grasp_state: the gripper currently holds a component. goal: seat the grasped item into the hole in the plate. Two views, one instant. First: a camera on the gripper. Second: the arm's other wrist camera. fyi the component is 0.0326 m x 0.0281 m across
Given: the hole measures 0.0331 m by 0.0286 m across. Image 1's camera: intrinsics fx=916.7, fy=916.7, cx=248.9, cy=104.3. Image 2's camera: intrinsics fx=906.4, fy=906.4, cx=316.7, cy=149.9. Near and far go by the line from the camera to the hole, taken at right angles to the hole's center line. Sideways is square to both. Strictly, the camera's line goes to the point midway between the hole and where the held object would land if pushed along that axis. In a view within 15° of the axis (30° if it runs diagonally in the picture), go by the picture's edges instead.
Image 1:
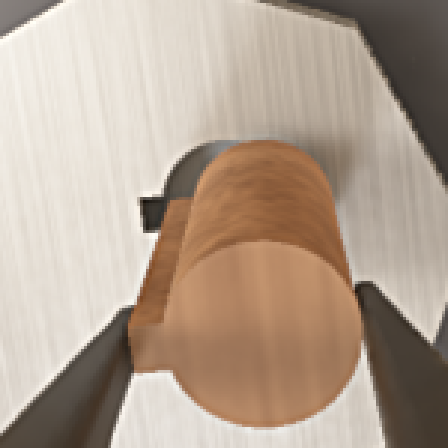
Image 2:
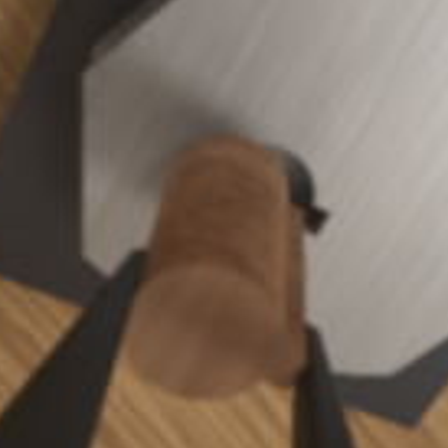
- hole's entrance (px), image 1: (229, 207)
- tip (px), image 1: (263, 206)
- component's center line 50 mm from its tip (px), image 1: (262, 308)
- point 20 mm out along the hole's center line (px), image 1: (215, 238)
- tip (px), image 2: (227, 189)
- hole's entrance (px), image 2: (256, 195)
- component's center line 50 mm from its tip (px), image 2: (208, 306)
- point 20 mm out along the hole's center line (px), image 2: (257, 240)
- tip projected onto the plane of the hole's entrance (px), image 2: (227, 184)
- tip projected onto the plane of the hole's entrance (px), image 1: (264, 203)
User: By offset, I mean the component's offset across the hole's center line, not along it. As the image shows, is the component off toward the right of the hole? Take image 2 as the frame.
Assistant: No
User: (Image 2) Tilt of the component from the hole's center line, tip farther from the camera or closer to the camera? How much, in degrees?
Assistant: farther, 4°
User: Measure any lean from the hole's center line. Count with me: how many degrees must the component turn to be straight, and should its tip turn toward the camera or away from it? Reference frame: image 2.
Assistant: 4 degrees, toward the camera.
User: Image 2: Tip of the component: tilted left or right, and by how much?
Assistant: Right by 4°
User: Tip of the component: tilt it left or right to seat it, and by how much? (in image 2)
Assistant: Left by 4°
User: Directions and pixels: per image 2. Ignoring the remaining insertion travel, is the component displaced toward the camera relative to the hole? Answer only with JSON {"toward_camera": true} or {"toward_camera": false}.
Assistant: {"toward_camera": true}
